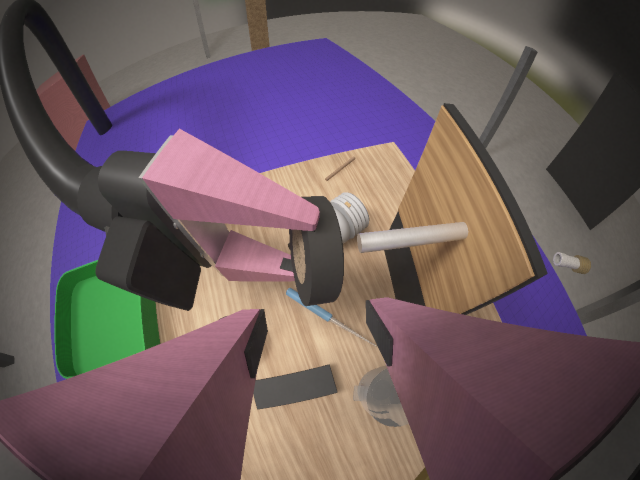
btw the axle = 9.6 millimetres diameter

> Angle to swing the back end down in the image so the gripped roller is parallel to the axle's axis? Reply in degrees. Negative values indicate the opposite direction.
1

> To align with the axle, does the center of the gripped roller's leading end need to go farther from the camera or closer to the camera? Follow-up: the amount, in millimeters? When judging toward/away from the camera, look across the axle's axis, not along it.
Can't tell exactly from this view: somewhere between 9.0 mm closer and 1.0 mm farther. A closer look or another angle would help.

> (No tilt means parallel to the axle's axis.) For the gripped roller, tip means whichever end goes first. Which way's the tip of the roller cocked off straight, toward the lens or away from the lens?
Away

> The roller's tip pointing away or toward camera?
away

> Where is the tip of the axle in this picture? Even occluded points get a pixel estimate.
(359, 243)

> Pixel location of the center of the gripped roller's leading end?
(325, 249)

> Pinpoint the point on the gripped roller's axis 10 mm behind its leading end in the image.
(306, 251)

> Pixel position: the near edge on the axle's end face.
(361, 243)

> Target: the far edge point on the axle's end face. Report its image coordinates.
(357, 243)

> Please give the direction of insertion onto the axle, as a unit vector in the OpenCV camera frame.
[0.99, -0.11, 0.08]

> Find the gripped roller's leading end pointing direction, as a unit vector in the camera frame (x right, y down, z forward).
[0.96, -0.08, 0.27]

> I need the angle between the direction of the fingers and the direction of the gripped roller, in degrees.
28 degrees

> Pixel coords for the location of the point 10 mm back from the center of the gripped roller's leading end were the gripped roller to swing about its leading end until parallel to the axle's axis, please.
(305, 251)

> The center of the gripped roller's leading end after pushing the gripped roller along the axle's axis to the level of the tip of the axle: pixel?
(357, 245)

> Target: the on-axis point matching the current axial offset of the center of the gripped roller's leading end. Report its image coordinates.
(326, 247)
